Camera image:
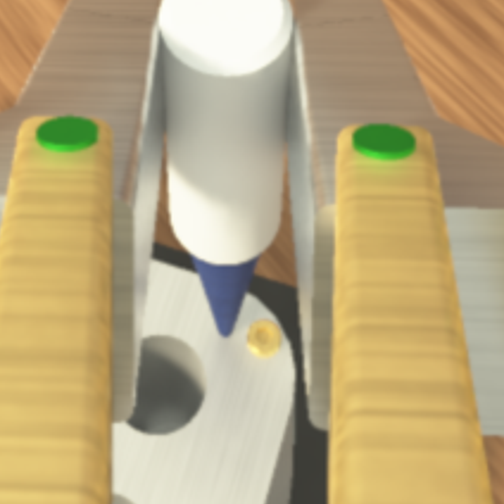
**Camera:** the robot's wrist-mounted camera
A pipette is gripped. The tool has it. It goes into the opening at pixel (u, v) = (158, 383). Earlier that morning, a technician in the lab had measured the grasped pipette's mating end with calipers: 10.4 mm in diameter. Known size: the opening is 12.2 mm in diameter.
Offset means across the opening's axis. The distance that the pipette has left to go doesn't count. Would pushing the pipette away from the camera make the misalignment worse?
Yes
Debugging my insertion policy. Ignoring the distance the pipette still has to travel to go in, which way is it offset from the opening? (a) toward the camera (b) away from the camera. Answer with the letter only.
b
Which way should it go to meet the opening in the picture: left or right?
Left
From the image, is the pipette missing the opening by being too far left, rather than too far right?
No
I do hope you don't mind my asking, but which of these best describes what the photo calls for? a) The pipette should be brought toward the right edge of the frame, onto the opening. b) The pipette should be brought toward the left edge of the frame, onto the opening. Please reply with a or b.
b
